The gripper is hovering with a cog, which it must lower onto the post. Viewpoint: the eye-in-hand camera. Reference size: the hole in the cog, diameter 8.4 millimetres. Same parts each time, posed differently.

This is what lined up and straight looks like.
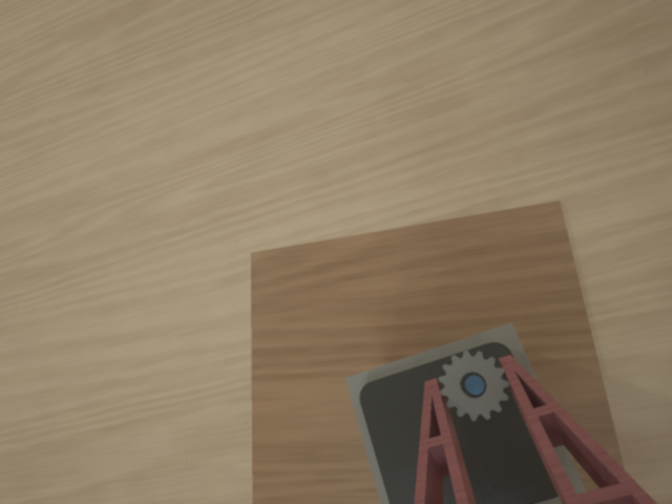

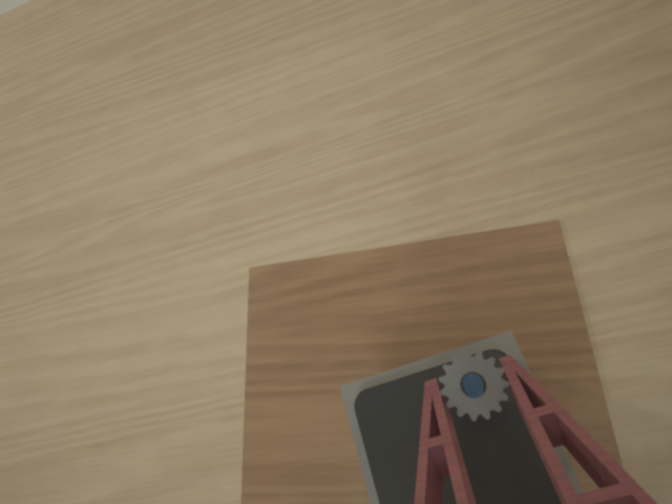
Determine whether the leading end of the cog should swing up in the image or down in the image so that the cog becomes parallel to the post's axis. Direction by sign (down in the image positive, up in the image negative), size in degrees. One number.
5
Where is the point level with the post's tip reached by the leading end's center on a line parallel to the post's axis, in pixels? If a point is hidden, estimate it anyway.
(474, 387)
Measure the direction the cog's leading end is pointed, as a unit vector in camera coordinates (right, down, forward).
[0.30, 0.27, 0.91]
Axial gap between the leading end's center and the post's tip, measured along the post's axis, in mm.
Hard to tell when looking along the axis: about 0 to 17 mm. A look from the side would help.

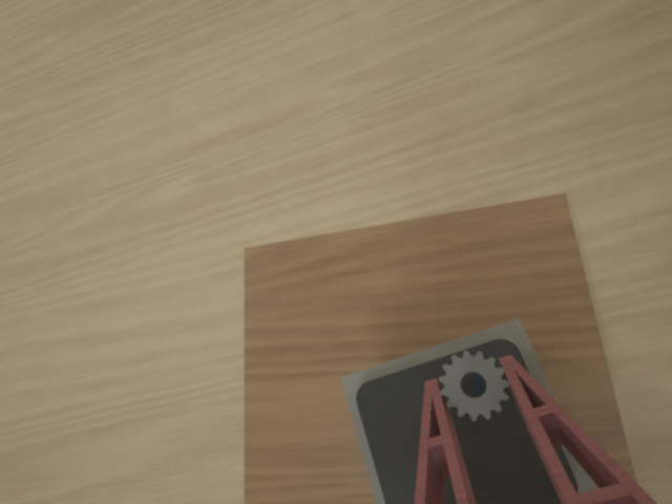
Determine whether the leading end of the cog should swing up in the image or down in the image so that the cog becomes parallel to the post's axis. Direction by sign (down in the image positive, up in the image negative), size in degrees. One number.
0
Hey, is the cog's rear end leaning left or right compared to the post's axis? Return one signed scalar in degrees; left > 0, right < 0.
0
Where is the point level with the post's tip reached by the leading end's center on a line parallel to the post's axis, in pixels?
(473, 385)
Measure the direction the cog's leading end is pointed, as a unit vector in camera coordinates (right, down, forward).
[0.29, 0.28, 0.91]
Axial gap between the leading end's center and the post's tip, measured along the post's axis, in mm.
Hard to tell when looking along the axis: about 0 to 7 mm. A look from the side would help.

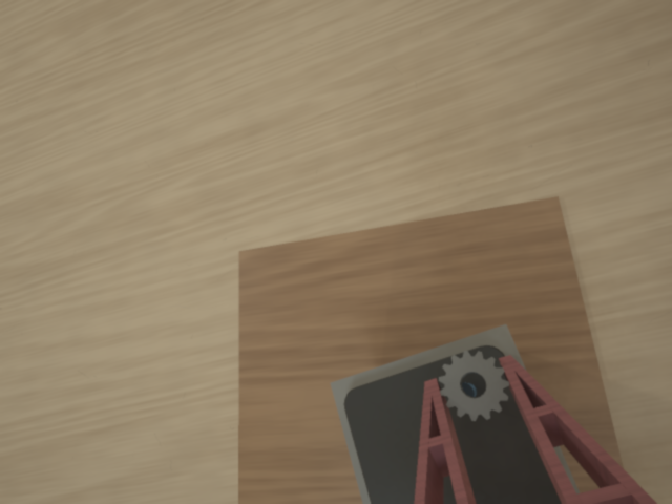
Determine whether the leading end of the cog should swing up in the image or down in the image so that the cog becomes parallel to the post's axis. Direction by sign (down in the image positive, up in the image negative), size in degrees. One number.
0
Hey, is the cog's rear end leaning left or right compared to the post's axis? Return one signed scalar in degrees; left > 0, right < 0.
0
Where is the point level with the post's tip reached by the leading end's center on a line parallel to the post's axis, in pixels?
(474, 384)
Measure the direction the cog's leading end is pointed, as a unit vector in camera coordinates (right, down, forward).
[0.30, 0.27, 0.91]
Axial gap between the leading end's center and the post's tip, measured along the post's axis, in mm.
Hard to tell when looking along the axis: about 0 to 7 mm. A look from the side would help.

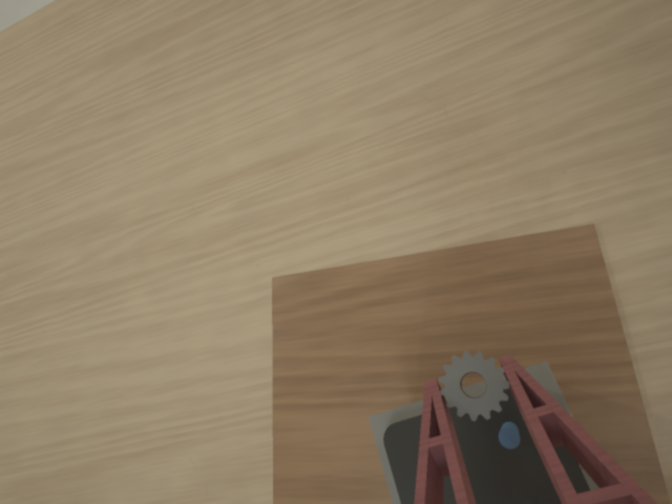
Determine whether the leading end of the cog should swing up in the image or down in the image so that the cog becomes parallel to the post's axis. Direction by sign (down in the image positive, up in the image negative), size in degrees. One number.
2
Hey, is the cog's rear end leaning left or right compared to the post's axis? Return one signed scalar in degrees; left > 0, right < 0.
-3
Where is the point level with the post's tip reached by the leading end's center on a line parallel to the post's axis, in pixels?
(476, 386)
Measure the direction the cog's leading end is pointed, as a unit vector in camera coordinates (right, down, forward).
[0.30, 0.27, 0.91]
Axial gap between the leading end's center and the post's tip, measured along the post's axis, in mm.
Hard to tell when looking along the axis: about 0 to 18 mm. A look from the side would help.

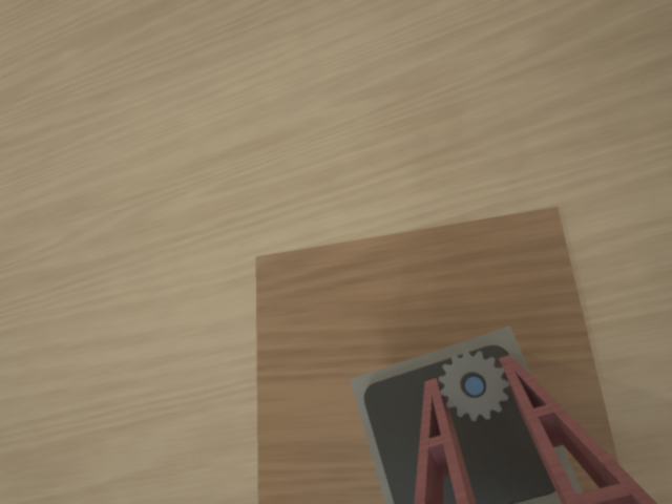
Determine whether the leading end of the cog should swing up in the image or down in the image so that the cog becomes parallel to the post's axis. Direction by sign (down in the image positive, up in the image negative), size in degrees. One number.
0
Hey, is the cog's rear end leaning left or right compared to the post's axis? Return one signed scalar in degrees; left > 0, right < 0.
0
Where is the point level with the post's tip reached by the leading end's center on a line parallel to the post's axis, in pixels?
(475, 385)
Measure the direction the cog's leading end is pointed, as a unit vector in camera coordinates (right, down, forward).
[0.30, 0.28, 0.91]
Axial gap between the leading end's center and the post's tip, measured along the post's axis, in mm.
Hard to tell when looking along the axis: about 14 to 35 mm. A look from the side would help.

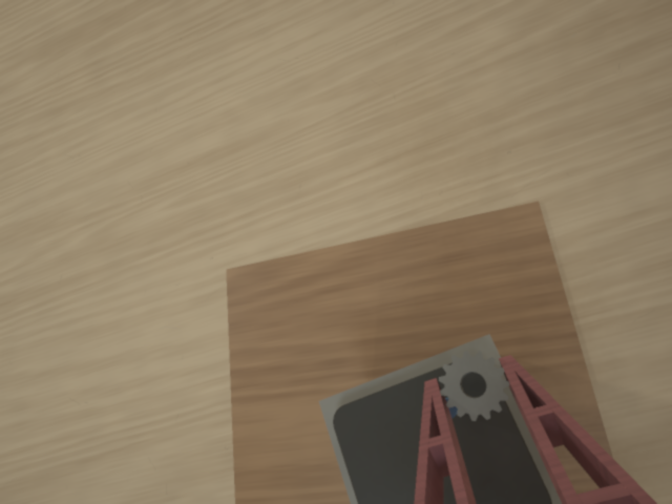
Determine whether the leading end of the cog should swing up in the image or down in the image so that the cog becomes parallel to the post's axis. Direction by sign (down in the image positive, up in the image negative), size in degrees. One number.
0
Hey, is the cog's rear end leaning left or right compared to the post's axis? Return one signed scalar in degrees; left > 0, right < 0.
0
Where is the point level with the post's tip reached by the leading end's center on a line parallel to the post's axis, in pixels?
(474, 384)
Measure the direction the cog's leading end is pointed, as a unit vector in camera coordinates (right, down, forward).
[0.30, 0.27, 0.91]
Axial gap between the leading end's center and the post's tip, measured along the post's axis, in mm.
Hard to tell when looking along the axis: about 0 to 8 mm. A look from the side would help.

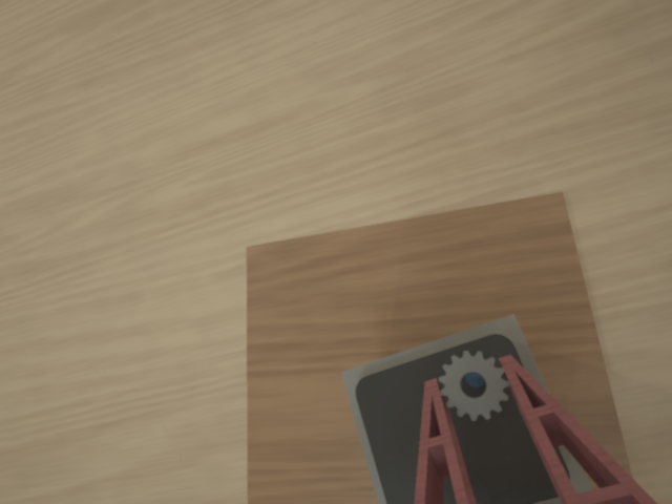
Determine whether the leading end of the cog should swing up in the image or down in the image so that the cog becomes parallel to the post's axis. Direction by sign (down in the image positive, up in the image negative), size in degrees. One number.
0
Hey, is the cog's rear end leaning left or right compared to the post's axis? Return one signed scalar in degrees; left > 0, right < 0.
0
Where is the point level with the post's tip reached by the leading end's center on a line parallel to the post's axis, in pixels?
(474, 384)
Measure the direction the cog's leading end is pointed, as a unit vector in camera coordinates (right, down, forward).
[0.30, 0.27, 0.91]
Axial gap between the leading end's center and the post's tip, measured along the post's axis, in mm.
Hard to tell when looking along the axis: about 0 to 13 mm. A look from the side would help.
